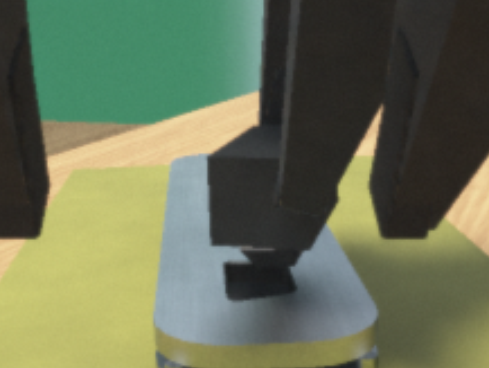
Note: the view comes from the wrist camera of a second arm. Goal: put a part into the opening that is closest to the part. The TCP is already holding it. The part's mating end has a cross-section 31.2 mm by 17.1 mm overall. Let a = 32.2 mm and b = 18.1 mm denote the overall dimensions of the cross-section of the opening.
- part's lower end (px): x=280, y=257
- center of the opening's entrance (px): x=258, y=278
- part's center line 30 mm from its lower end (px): x=278, y=155
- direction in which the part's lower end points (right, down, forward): [0.05, 0.98, 0.20]
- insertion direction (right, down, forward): [0.05, 0.98, 0.20]
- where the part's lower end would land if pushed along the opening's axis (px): x=281, y=271
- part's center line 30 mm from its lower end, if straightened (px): x=278, y=155
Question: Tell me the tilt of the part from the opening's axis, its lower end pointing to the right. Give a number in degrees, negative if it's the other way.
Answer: 0
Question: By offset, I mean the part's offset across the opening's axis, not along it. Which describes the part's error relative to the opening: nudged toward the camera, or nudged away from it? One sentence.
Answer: It's nudged away from the camera.
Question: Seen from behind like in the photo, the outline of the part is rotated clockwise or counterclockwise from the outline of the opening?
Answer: clockwise
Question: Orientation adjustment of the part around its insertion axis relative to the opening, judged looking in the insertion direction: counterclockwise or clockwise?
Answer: counterclockwise
